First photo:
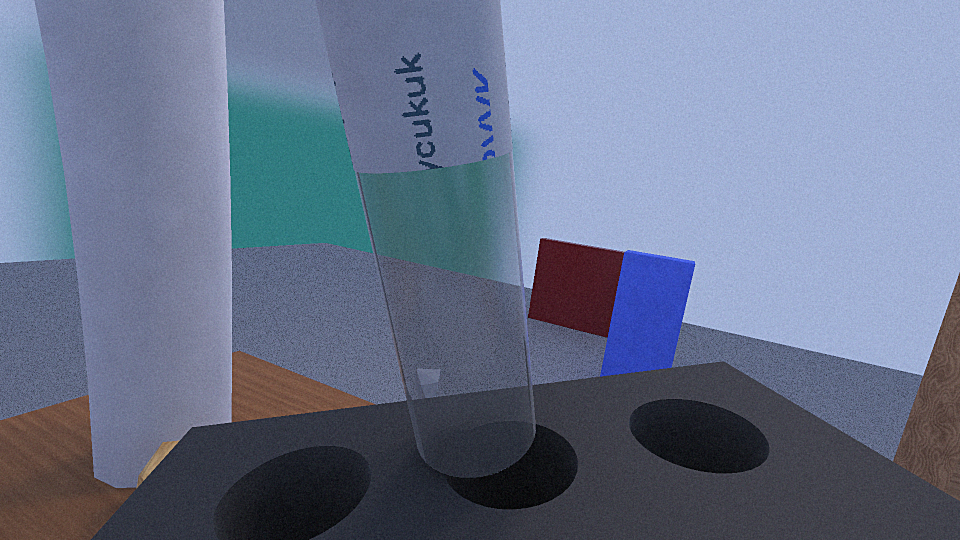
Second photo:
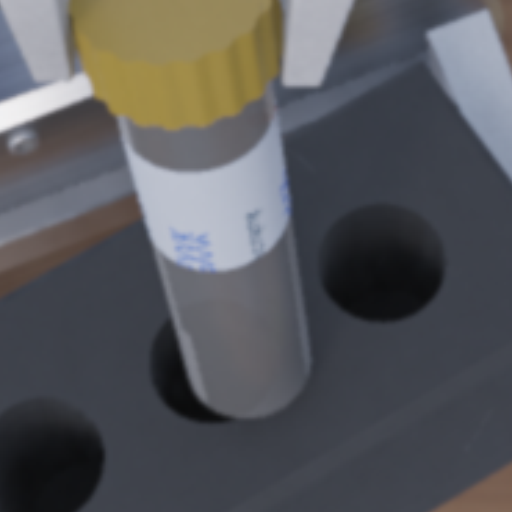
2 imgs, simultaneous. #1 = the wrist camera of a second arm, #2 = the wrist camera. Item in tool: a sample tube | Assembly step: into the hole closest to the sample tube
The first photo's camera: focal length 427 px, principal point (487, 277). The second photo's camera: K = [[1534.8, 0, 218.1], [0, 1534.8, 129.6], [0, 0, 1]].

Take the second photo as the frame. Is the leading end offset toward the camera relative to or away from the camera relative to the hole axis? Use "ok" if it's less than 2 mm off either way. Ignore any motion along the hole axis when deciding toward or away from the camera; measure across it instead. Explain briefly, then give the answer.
The second photo: leading end at (250, 365), hole at (213, 360)
The first photo: leading end at (476, 434), hole at (509, 458)
Let g be the gap along the axis, d the offset away from the second photo's camera, and s the offset to the right in the second photo
s ≈ 4.4 mm
In the second photo it looks -2.5 mm out along the axis: 0.34 g + 0.94 d - 0.03 s = -2.5
In the first photo it looks 3.2 mm out along the axis: 0.8 g - 0.6 d = 3.2
Solving: g = 1.7 mm, d = -3.1 mm
So: toward
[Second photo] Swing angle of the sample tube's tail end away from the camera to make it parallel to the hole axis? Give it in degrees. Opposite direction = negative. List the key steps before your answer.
If it were straight, the sample tube would be seen about 19° from end-on
It's seen about 29° from end-on
Its tail end leans 29 - 19 = 10° away from the camera, so its leading end points toward the camera
So: -10
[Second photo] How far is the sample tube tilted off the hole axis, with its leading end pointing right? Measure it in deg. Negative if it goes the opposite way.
-3
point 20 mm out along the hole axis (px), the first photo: (503, 314)
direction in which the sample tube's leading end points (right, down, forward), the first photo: [0.11, 0.92, 0.39]
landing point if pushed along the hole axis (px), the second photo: (251, 369)
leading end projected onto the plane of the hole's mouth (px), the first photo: (477, 444)
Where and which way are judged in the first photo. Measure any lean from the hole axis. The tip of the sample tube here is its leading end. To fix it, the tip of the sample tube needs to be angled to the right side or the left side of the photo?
It needs to be angled to the left side.
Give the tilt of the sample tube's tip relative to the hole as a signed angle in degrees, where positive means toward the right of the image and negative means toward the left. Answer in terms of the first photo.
+4°
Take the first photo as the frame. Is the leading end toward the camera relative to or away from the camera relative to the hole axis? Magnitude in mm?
3.3 mm away
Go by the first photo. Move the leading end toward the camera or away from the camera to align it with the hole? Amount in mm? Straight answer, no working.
3.3 mm toward
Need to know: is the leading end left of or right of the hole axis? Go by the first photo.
left
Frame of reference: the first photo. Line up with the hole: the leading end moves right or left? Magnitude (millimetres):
4.2 mm right
